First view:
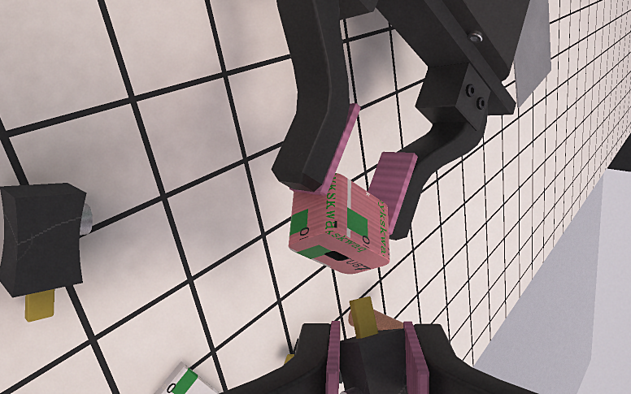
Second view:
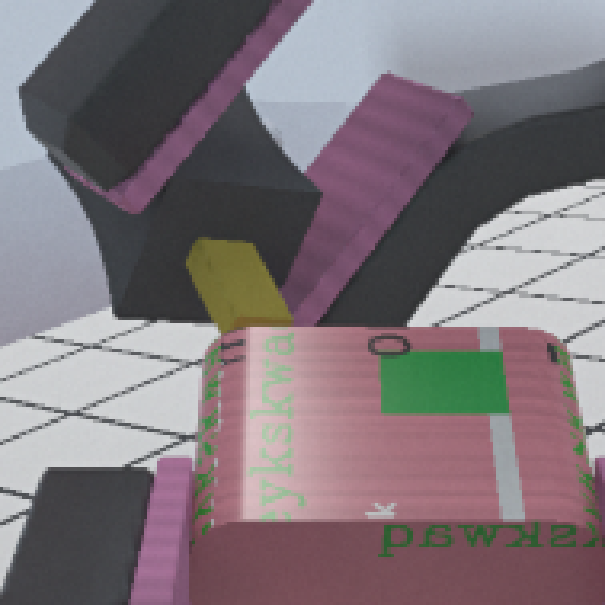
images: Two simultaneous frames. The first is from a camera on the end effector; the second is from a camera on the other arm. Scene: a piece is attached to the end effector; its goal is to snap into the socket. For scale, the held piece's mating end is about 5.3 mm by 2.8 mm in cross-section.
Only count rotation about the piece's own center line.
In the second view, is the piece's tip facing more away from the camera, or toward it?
Toward
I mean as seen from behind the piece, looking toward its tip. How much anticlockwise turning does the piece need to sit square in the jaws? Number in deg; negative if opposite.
+30
